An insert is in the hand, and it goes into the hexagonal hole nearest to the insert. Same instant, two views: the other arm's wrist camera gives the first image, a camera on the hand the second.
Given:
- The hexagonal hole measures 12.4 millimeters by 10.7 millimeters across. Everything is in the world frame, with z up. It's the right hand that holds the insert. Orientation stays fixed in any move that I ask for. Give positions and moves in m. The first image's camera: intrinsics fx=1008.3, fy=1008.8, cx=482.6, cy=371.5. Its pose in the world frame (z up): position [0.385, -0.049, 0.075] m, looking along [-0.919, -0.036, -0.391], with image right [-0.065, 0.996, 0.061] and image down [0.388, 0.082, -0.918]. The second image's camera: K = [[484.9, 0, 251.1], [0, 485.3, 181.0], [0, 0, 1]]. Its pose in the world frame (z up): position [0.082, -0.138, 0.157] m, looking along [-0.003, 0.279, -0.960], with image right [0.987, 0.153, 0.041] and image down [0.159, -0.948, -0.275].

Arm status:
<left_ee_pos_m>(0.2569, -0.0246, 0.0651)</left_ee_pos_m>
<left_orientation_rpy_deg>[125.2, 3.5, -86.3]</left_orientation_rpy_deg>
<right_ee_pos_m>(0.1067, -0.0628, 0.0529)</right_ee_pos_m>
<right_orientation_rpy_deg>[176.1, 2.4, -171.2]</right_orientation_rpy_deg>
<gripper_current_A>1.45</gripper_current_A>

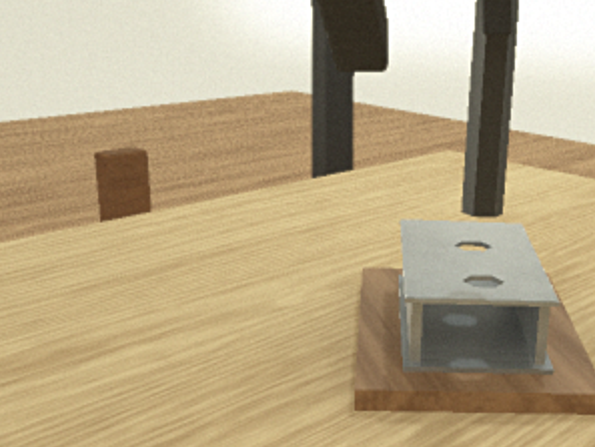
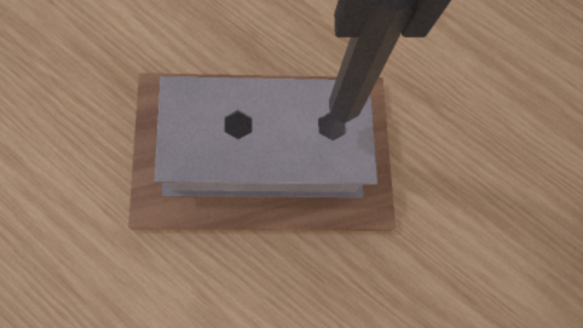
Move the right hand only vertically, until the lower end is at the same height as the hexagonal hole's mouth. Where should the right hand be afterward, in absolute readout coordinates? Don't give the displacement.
(0.1067, -0.0628, 0.0331)
